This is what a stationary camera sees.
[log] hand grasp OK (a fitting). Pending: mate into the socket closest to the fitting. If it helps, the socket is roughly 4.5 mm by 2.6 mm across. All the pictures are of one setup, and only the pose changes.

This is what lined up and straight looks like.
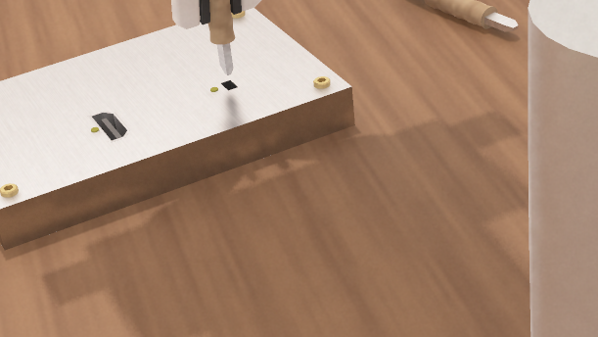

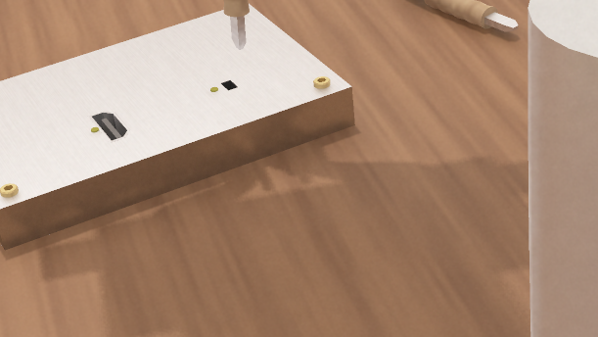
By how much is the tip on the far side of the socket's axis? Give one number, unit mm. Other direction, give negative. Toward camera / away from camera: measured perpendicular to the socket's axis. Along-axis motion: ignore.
-3
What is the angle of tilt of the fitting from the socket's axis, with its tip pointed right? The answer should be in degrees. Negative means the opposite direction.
-3.1
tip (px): (239, 48)
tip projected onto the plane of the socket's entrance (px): (245, 89)

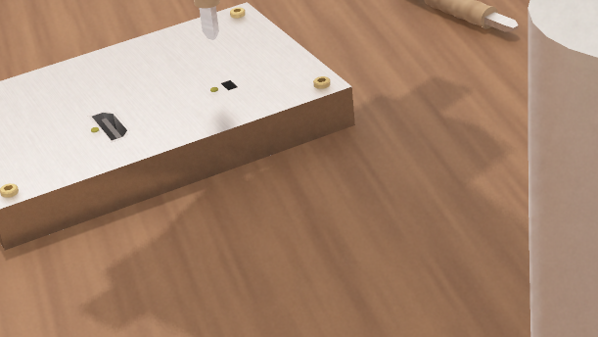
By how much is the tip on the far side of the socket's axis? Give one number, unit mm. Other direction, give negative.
5
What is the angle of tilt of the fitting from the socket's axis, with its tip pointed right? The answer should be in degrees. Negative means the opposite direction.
-1.0
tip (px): (211, 38)
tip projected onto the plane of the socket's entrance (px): (217, 78)
